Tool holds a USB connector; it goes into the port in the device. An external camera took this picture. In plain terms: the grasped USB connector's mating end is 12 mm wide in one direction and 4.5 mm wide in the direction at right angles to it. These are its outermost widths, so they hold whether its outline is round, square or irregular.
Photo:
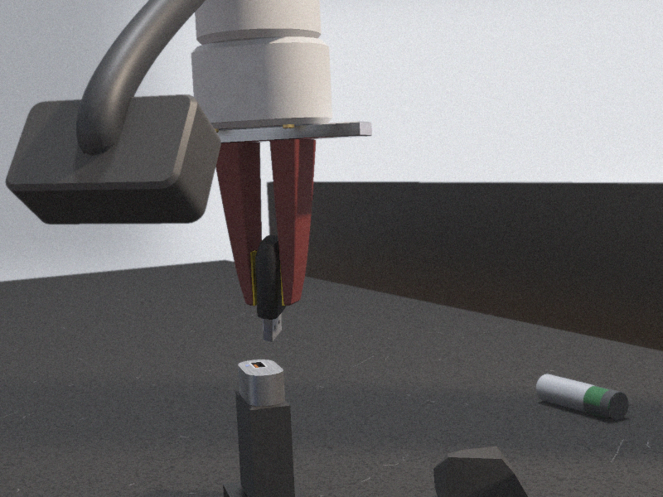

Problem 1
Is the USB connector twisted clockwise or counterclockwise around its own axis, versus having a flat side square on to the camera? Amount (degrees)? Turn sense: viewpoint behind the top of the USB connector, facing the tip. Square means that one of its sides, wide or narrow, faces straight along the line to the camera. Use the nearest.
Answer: clockwise, 21 degrees

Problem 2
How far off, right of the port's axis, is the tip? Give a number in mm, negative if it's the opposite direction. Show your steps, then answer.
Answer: Tip at [272, 335], port at [258, 364]
Gap along the axis ≈ 21.2 mm
Pushed straight in, it lands at [275, 381]
Its miss has a component of 15.8 px right
Scale that way ≈ 2.14 px/mm
Offset = 15.8 / 2.14 = 7.4 mm
Answer: 7.4

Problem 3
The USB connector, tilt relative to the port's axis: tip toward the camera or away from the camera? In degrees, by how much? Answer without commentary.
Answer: away, 18 degrees

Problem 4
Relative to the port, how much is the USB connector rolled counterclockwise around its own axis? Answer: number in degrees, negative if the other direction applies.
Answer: -34

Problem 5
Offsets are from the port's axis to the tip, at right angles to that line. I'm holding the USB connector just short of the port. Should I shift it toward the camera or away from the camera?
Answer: I should shift it away from the camera.

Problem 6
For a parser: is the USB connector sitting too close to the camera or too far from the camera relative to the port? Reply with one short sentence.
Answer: It is too close to the camera.
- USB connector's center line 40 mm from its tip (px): [270, 253]
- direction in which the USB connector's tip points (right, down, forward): [0.00, 0.92, 0.39]
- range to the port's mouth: 46.8 cm
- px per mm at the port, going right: 2.1
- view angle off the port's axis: 78 degrees
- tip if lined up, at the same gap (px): [255, 322]
